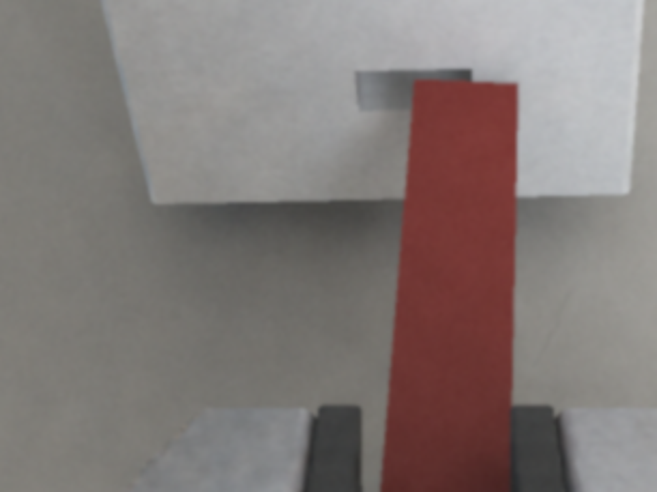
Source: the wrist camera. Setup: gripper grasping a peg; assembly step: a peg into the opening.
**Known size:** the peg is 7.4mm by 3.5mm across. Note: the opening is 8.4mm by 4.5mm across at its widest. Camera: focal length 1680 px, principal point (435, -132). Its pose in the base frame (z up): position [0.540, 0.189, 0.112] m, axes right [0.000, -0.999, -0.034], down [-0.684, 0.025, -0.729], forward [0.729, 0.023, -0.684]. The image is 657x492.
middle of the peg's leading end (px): (466, 97)
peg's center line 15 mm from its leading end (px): (457, 275)
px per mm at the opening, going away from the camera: 8.9
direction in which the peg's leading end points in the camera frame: [0.05, -0.66, 0.75]
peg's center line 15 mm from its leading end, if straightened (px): (469, 280)

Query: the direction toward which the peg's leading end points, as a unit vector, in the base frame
[1.00, -0.05, -0.04]

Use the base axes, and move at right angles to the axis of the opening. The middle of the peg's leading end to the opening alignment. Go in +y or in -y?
+y

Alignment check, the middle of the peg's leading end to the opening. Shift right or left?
left

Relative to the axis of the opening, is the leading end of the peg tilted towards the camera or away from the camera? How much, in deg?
2.0° away

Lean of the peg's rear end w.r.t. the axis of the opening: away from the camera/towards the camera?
towards

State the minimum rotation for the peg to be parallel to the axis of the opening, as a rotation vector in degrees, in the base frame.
[0, -2, 3]

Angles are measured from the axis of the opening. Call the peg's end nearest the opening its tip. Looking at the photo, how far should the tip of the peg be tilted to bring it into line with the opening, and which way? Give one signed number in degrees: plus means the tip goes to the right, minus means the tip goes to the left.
-3.0°

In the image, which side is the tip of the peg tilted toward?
Right

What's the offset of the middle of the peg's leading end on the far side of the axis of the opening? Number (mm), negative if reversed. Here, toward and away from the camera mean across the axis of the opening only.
-1

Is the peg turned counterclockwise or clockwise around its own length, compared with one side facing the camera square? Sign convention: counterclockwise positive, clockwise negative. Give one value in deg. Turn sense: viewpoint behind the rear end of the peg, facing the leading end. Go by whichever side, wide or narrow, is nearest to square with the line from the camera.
+1.2
